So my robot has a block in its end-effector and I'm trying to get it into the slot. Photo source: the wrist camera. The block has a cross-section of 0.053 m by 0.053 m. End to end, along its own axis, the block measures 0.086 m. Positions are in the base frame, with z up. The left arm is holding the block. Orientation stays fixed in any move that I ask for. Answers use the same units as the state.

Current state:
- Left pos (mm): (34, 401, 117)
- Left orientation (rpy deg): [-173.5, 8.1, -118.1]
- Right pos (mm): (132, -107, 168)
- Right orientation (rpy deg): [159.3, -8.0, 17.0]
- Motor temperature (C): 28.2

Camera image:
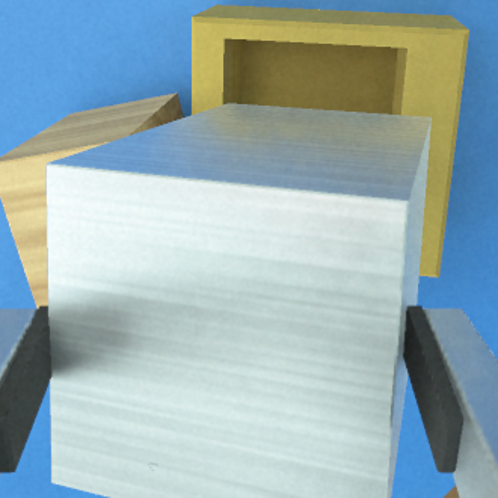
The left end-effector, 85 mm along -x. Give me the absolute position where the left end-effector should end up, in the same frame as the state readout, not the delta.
(-51, 401, 117)
